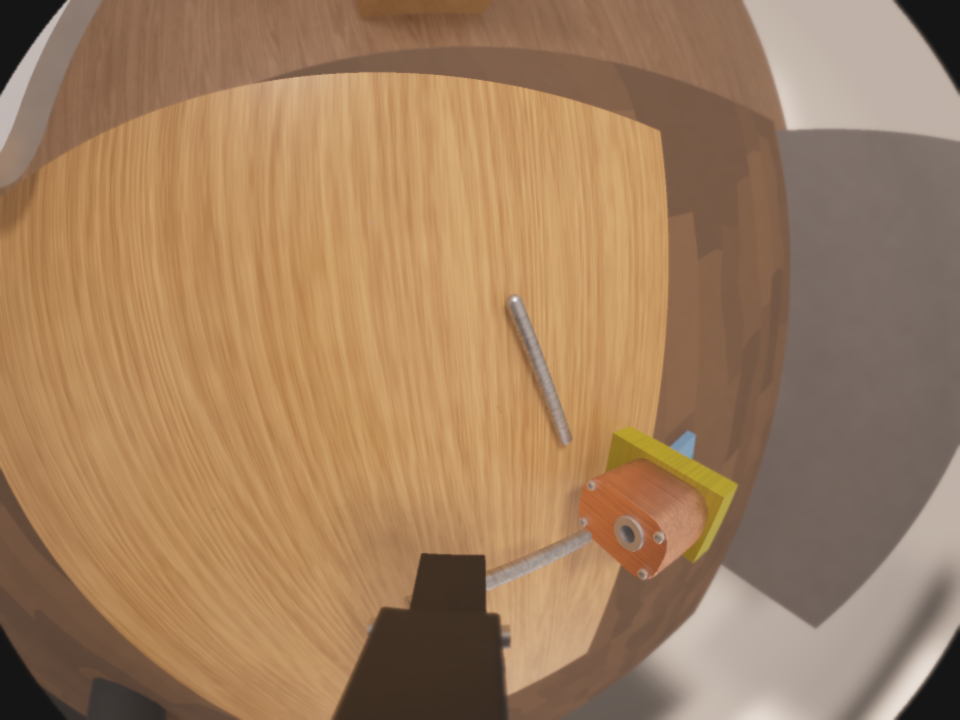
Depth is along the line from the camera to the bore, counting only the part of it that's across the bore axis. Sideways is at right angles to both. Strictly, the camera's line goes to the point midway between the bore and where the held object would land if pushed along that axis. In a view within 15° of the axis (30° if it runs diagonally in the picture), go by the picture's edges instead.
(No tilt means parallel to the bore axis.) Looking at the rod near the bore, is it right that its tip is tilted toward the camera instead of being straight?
No
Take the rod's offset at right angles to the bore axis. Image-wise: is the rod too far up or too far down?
Too far up
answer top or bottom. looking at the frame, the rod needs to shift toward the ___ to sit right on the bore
bottom
